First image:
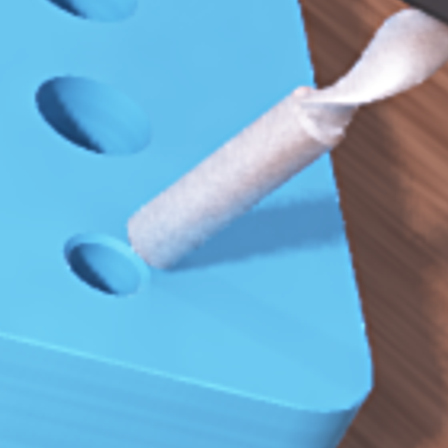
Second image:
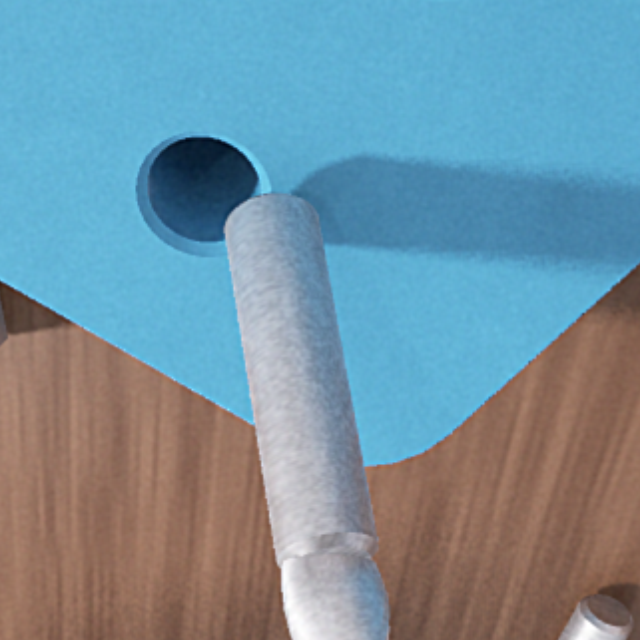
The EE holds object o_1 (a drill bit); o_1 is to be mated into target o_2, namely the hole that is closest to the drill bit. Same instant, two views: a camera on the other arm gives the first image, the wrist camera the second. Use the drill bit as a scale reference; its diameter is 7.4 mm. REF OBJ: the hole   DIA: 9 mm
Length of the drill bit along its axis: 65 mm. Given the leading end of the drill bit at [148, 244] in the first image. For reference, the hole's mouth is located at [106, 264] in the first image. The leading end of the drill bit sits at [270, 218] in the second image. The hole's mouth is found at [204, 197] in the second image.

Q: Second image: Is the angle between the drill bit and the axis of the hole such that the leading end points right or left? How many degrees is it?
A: 9° left
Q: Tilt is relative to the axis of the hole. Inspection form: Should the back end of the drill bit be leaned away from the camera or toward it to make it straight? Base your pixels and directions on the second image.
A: The back end should be leaned 20° toward the camera.
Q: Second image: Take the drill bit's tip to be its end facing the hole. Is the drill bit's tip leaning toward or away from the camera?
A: It's leaning toward the camera.
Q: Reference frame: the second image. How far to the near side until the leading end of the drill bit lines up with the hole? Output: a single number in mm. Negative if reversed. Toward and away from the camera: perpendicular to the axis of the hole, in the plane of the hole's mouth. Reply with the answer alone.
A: 0.1
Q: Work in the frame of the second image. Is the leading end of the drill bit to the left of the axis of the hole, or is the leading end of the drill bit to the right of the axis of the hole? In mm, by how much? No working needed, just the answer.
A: 5.2 mm right
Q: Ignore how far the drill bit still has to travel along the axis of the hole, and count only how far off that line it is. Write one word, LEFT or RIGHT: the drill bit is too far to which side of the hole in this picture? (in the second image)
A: RIGHT
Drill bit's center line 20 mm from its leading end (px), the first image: [265, 155]
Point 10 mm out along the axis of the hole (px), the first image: [138, 198]
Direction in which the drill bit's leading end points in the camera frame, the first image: [-0.60, 0.49, 0.64]
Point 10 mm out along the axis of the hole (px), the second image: [200, 272]
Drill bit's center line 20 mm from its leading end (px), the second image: [309, 448]
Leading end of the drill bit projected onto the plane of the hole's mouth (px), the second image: [270, 203]
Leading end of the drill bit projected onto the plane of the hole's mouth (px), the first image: [141, 257]
